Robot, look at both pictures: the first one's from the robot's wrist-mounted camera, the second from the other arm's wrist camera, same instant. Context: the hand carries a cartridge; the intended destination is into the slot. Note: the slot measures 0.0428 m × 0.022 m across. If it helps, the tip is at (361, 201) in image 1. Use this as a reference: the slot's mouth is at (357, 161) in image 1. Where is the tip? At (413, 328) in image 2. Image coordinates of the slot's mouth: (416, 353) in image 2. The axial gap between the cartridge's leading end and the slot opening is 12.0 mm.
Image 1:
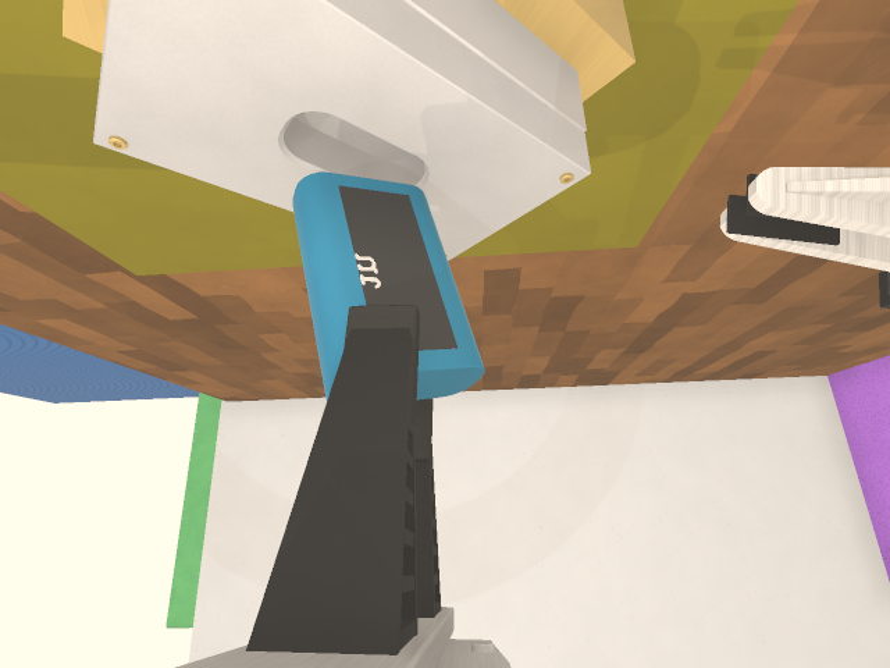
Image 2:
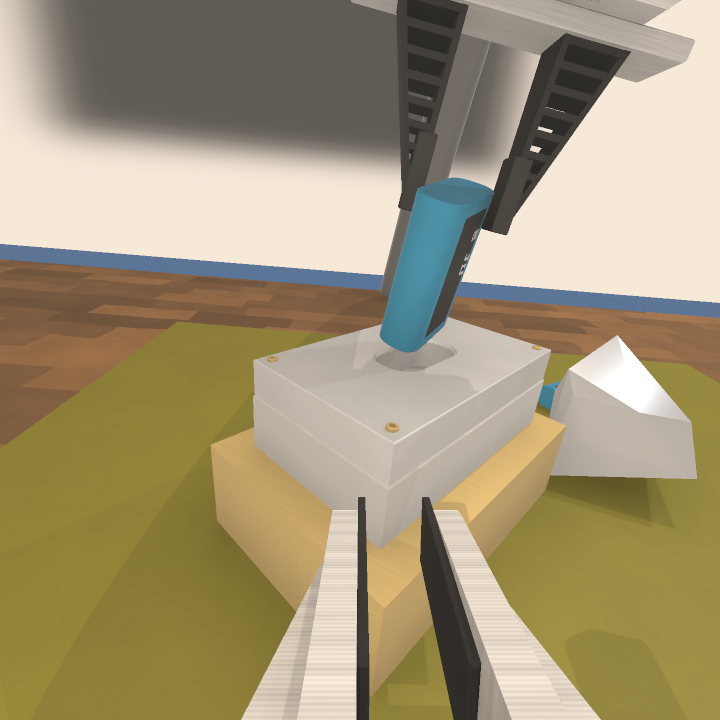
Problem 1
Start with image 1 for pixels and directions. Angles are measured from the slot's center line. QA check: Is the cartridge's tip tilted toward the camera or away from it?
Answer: The tip is tilted 10° away from the camera.
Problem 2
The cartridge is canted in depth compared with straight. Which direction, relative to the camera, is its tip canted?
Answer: Away from the camera
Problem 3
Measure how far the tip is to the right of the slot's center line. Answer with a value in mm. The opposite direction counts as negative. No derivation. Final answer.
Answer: +1.6
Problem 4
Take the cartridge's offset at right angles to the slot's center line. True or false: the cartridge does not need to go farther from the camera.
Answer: True
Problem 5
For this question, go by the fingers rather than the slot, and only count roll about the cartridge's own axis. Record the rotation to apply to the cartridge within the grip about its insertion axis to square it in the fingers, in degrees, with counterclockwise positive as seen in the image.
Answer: +29°
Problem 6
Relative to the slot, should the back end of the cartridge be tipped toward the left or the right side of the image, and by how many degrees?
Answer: Toward the left side, 12 degrees
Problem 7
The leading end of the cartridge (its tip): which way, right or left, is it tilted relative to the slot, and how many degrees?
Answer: Left, 12°
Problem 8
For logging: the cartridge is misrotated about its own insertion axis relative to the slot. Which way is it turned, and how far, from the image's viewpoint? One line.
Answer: counterclockwise 12 degrees
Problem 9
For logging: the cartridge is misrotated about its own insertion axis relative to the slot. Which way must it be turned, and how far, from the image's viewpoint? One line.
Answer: clockwise 12 degrees
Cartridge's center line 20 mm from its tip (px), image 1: (375, 254)
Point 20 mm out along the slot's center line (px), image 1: (355, 219)
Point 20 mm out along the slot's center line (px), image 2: (422, 311)
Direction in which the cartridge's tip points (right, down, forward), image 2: [-0.18, 0.77, 0.62]
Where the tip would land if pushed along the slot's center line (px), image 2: (410, 353)
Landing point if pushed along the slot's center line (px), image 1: (363, 168)
